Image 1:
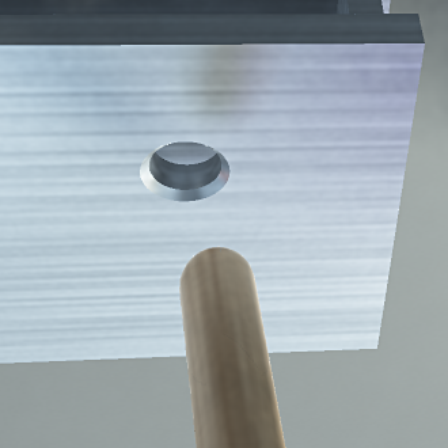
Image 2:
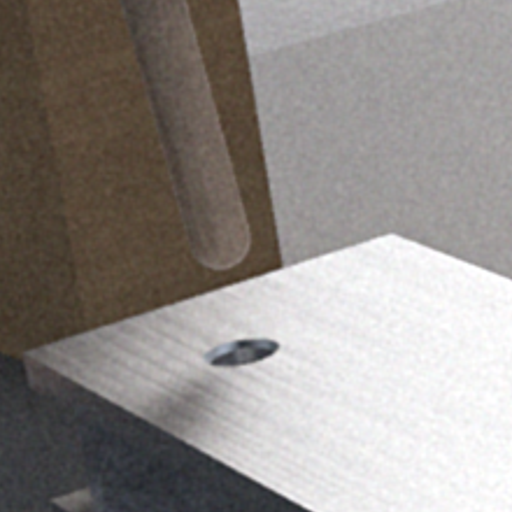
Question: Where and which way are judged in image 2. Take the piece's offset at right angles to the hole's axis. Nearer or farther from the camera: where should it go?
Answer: nearer
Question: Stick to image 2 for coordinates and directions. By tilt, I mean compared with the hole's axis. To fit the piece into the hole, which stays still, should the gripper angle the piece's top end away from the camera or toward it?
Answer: Angle the top end 5 degrees toward the camera.
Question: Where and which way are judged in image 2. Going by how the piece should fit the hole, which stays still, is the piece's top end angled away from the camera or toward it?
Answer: The top end is angled 5 degrees away from the camera.
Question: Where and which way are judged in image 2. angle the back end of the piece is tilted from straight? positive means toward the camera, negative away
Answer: -5°
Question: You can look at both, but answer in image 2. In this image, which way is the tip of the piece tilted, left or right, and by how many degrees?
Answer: Right, 6 degrees
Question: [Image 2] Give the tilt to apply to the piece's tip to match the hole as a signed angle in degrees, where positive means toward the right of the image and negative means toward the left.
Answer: -6°
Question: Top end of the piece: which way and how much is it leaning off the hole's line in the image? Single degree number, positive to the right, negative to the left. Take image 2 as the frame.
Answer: -6°
